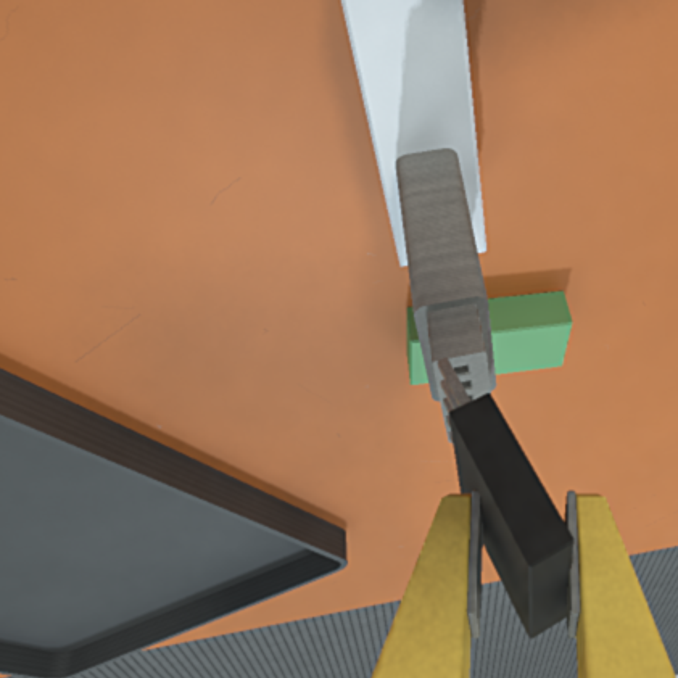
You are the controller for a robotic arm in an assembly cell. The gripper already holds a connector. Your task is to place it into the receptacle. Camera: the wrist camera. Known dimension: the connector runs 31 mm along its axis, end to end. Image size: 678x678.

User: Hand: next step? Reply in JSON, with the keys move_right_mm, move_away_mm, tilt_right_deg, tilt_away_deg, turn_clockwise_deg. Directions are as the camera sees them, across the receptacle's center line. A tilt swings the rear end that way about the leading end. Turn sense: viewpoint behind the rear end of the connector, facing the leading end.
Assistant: {"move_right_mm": 2.9, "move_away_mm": 20.4, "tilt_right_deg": -17, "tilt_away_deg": 1, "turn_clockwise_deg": -1}
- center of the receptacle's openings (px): (466, 400)
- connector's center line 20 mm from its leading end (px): (509, 516)

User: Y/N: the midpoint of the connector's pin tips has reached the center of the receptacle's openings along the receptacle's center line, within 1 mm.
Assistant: no
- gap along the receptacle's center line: 10.5 mm
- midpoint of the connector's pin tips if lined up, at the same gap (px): (475, 456)
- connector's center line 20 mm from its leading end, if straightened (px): (467, 533)
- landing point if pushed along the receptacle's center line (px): (439, 340)
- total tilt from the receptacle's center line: 17°
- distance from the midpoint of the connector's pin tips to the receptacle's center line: 20.6 mm
